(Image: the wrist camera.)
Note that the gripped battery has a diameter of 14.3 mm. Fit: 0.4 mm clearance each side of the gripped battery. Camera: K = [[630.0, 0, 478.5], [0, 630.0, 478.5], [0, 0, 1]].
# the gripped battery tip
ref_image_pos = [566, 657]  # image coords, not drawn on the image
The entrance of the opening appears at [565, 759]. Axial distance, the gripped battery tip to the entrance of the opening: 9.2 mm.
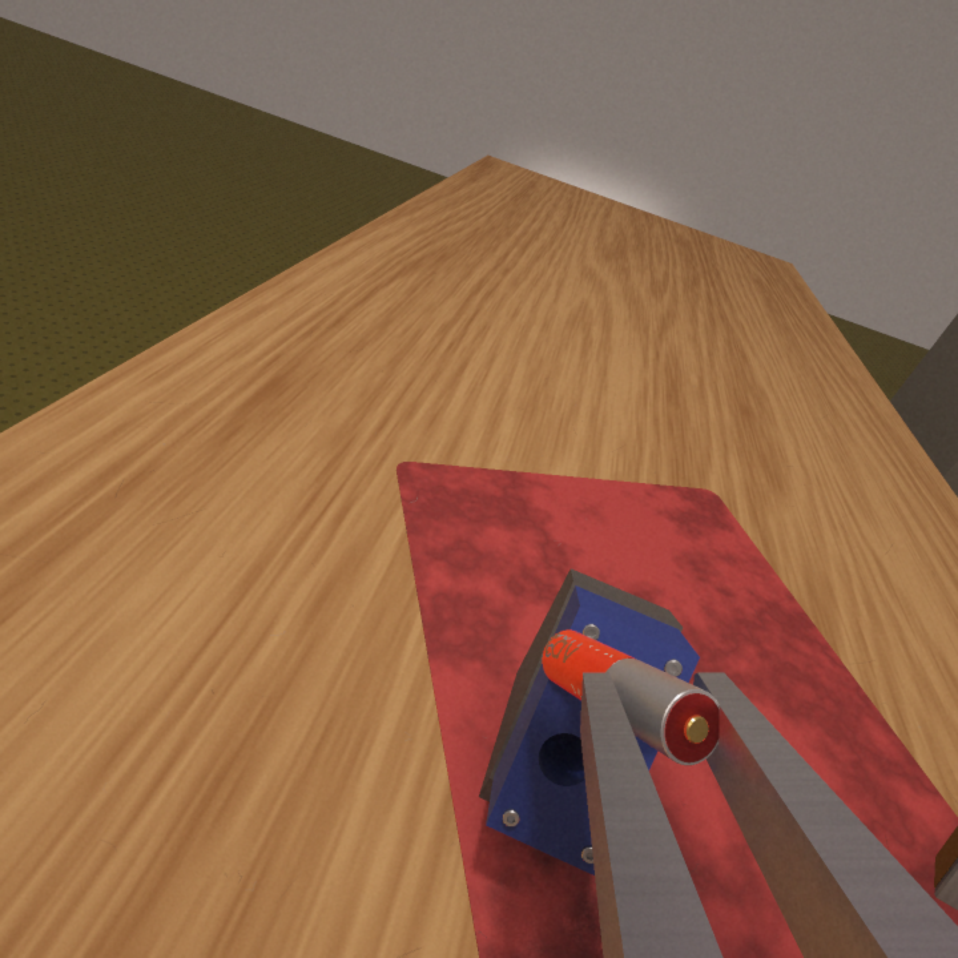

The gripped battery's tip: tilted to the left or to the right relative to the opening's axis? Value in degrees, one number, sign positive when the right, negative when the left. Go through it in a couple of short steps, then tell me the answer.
Tip at [566, 657]
50 mm back along its center line: [694, 728]
If it were straight, that would be at [575, 745]
The difference has a component of 122.4 px to the right
At about 5.51 px/mm, that's 122.4 / 5.51 = 22.2 mm
Its tail end leans asin(22.2 / 50) = 26° that way, so its tip points to the left
So: -26

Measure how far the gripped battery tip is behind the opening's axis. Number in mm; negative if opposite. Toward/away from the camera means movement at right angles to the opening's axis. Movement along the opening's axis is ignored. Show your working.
Tip at [566, 657], opening at [565, 759]
Gap along the axis ≈ 9.2 mm
Pushed straight in, it lands at [565, 646]
Its miss has a component of 113.3 px toward the viewer
Scale that way ≈ 3.57 px/mm
Offset = 113.3 / 3.57 = 31.7 mm
So: -31.7

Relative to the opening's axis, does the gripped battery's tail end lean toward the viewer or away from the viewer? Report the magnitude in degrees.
0°

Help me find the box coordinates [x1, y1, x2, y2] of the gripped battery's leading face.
[541, 629, 590, 684]

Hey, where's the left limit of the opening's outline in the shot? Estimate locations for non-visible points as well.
[538, 760]

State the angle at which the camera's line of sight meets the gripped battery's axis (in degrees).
32°

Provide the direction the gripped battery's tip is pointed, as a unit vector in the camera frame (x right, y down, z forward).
[-0.35, 0.00, 0.94]
